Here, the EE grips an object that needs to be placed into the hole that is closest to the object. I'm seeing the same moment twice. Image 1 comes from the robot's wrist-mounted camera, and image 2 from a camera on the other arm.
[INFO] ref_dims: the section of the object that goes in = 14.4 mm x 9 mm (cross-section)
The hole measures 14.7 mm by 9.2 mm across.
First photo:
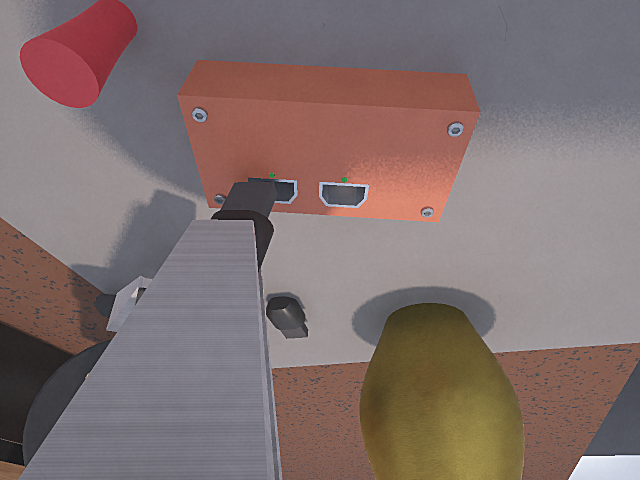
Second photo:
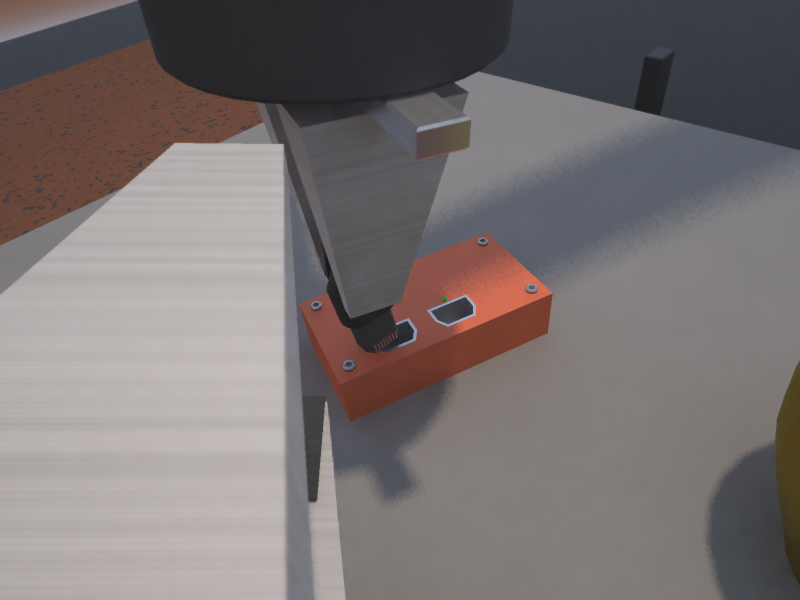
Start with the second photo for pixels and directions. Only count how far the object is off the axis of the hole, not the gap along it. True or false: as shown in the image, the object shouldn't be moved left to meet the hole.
True

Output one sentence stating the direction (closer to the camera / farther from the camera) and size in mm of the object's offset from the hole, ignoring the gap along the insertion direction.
The object is 1.1 mm closer to the camera.

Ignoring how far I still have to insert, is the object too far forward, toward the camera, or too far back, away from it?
It's too far forward.

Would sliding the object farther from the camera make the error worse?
No

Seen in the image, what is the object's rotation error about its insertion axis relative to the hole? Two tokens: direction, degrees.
anticlockwise 12

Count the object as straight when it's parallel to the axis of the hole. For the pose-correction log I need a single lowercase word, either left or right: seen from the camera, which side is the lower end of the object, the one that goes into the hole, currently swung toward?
right
